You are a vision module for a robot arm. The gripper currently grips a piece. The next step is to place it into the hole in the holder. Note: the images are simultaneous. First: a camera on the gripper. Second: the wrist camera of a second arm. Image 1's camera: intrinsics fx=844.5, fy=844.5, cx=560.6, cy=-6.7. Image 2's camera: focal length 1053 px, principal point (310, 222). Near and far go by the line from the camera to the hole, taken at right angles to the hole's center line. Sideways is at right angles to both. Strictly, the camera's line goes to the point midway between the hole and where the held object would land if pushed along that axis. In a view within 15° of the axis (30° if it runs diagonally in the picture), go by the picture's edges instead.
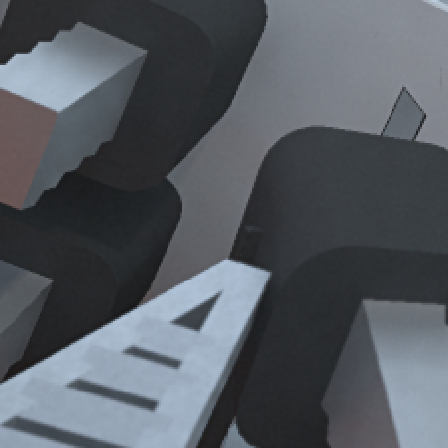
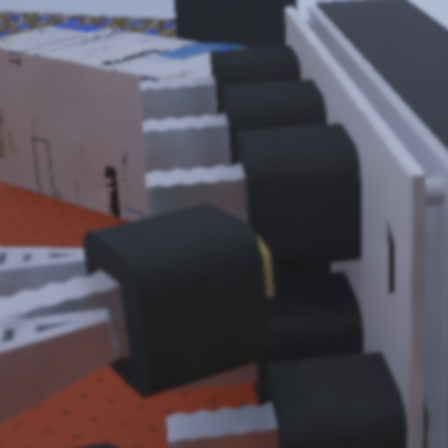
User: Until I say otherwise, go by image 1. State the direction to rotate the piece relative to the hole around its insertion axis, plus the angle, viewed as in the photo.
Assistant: clockwise, 5.0°

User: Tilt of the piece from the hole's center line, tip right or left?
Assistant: left

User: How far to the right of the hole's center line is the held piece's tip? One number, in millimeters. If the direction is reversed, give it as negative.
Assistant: -5.1

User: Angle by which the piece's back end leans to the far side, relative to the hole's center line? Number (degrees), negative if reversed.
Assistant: +1.4
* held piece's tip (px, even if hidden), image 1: (339, 192)
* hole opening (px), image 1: (399, 133)
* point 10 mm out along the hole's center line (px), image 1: (391, 157)
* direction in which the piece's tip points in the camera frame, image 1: [-0.38, -0.37, 0.85]
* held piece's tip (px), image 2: (266, 271)
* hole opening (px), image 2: (391, 263)
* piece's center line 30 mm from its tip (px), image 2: (122, 311)
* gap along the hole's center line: 23.9 mm
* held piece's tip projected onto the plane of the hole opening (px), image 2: (385, 259)
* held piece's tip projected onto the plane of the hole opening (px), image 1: (369, 128)

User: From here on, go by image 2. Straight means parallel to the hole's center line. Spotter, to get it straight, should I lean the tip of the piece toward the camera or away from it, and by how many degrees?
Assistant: Toward the camera, 19.9°

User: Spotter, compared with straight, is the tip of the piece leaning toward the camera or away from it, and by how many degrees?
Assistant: Away from the camera, 19.9°
